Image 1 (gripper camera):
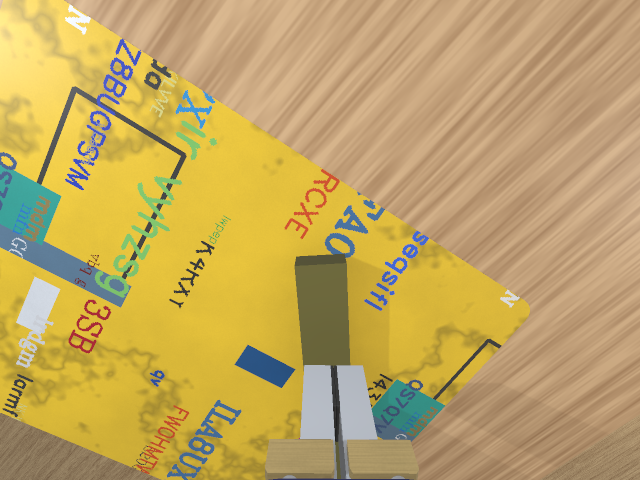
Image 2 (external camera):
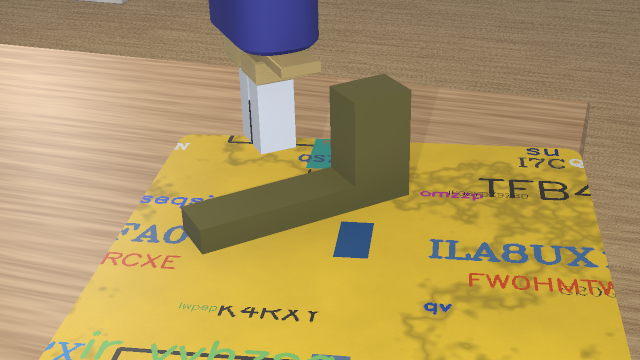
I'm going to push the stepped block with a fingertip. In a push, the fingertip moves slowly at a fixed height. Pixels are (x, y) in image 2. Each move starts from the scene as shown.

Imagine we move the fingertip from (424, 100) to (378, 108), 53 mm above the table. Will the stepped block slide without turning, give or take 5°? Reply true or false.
true

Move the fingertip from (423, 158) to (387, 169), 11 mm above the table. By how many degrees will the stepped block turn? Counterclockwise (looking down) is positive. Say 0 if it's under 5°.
0

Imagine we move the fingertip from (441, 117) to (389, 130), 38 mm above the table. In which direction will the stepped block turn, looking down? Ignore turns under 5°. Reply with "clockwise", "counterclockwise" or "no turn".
no turn

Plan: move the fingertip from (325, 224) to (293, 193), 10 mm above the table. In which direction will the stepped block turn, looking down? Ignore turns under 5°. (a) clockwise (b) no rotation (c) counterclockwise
a
